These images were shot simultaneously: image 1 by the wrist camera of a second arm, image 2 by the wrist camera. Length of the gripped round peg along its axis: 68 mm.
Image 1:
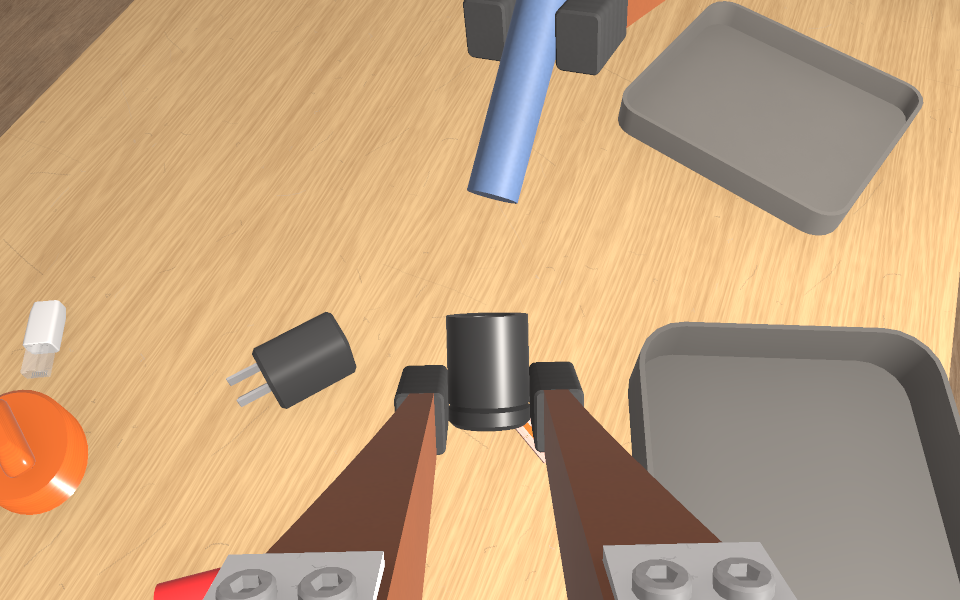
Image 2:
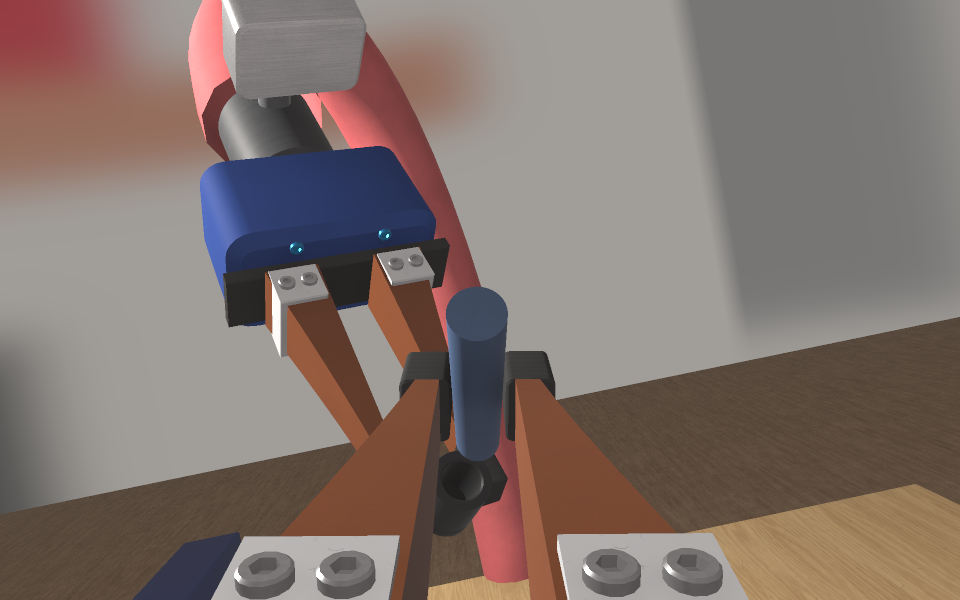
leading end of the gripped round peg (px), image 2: [477, 440]
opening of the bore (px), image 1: [486, 314]
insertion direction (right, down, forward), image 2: [-0.26, 0.56, 0.78]
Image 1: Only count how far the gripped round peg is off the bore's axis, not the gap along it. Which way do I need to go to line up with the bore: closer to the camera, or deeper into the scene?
Deeper into the scene.
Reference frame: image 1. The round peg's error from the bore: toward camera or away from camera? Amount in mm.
Toward camera, 1.3 mm.
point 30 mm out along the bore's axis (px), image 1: [483, 176]
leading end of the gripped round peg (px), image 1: [492, 196]
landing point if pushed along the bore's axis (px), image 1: [494, 314]
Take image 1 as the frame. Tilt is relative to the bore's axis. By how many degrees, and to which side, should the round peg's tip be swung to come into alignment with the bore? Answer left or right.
16 degrees, right
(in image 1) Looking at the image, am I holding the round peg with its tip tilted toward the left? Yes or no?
Yes
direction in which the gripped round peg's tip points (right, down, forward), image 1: [-0.25, 0.97, 0.05]
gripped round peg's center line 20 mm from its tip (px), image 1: [515, 105]
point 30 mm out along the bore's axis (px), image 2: [490, 435]
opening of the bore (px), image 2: [462, 479]
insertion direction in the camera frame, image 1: [0.02, 1.00, 0.04]
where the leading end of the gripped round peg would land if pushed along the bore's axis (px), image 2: [455, 477]
